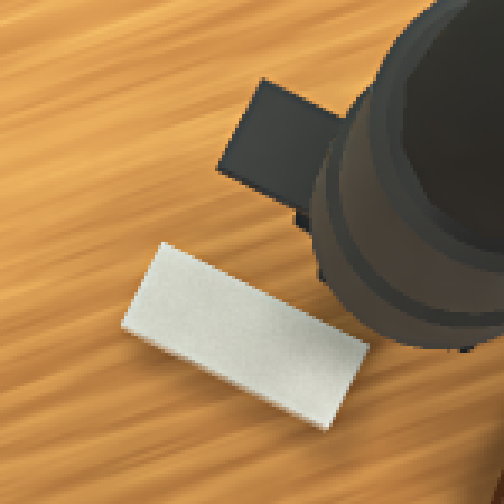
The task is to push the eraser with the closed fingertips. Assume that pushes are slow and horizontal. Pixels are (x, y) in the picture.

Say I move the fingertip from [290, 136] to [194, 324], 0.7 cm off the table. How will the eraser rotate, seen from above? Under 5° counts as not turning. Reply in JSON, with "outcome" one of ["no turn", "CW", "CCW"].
{"outcome": "CCW"}
